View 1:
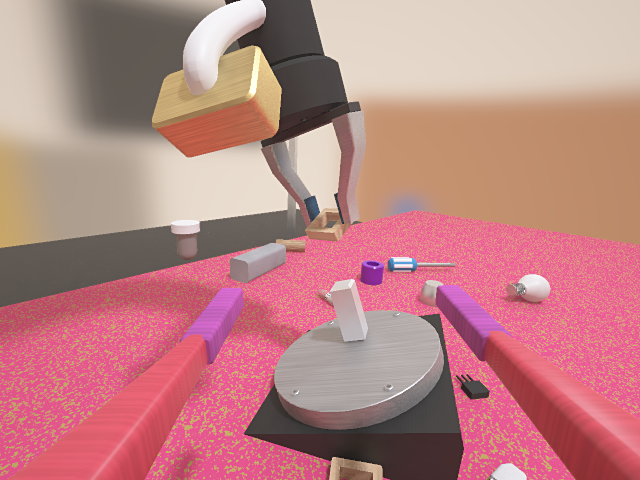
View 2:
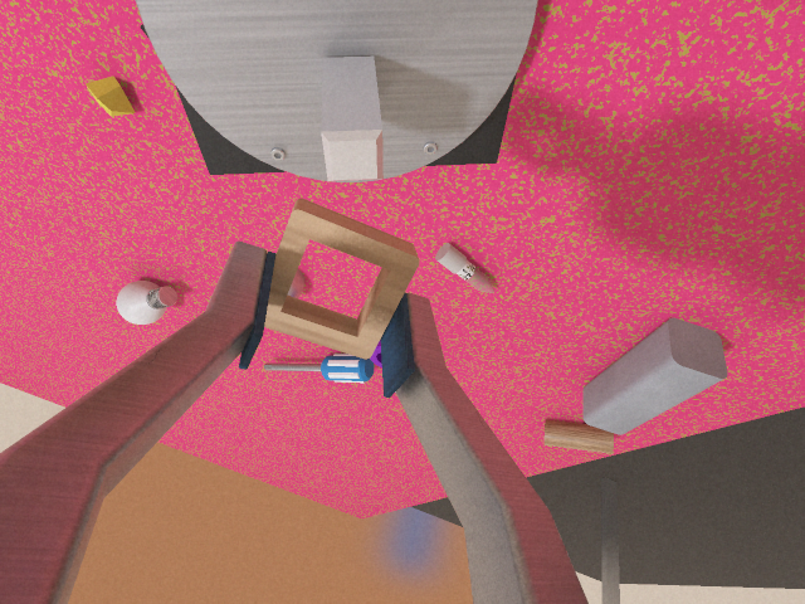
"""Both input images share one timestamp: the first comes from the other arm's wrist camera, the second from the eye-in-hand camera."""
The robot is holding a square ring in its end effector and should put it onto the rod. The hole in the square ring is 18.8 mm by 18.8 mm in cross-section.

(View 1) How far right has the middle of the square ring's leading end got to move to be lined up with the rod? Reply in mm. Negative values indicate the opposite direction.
-5.0
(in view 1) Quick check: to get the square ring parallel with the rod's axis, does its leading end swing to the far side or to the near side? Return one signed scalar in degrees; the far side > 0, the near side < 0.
-23
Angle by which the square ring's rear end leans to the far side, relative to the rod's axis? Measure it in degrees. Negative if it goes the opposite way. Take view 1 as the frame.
-23
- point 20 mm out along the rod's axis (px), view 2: (356, 205)
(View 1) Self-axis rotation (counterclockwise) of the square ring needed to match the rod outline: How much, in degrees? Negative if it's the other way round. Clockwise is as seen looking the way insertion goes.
27
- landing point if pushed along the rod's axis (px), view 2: (334, 158)
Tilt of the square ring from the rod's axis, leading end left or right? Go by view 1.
right
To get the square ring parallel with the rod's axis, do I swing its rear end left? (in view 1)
no
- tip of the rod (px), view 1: (341, 283)
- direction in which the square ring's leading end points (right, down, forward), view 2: [-0.11, -0.48, 0.87]
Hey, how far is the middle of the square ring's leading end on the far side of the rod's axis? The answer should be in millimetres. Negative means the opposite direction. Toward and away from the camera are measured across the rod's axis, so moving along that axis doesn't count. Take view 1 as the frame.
-2.9
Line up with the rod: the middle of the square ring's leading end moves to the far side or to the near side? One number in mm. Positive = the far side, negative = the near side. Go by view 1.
2.9
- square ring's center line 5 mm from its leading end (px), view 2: (335, 284)
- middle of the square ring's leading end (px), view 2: (335, 275)
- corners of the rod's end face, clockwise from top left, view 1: (335, 281), (351, 279), (348, 285), (331, 288)
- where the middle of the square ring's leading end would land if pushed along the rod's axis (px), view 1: (348, 282)
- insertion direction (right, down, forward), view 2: [-0.09, -0.80, 0.59]
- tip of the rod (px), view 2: (354, 160)
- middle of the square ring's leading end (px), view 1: (332, 228)
